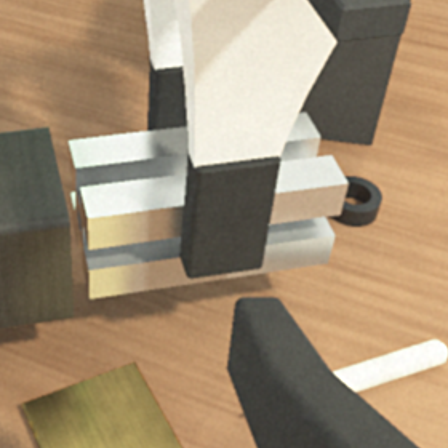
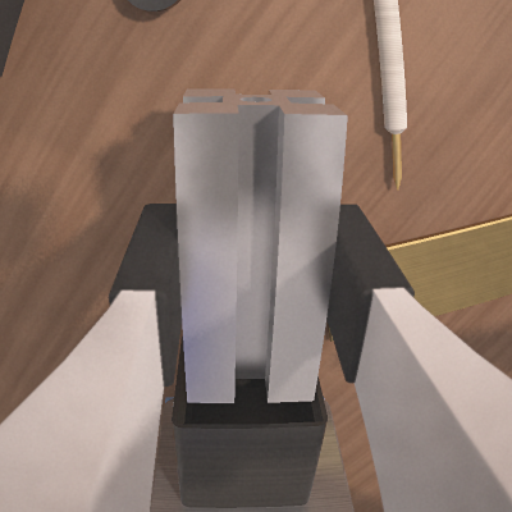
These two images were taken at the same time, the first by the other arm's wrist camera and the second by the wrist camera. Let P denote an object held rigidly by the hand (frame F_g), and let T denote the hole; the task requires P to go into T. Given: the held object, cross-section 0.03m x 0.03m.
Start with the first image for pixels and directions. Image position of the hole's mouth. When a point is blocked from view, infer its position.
(61, 221)

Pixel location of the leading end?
(79, 219)

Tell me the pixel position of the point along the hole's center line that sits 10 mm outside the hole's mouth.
(98, 216)

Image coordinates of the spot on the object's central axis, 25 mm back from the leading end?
(170, 207)

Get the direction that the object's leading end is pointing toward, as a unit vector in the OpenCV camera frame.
[-0.98, 0.12, -0.15]

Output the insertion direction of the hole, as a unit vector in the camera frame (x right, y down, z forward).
[-0.98, 0.12, -0.15]

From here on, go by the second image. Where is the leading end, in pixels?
(248, 361)

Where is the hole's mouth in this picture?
(247, 375)

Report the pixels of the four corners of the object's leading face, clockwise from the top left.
(194, 327), (297, 326), (313, 400), (187, 402)

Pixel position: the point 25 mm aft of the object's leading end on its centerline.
(251, 281)

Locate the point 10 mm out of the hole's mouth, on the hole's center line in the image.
(249, 347)

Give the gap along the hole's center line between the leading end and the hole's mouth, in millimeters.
5

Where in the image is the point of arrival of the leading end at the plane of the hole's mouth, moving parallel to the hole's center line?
(247, 375)

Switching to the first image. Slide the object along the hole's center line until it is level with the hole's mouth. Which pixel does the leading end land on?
(61, 221)

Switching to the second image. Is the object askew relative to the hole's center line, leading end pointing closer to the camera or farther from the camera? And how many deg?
0 deg

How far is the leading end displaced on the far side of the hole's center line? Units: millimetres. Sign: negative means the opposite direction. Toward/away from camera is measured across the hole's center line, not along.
0
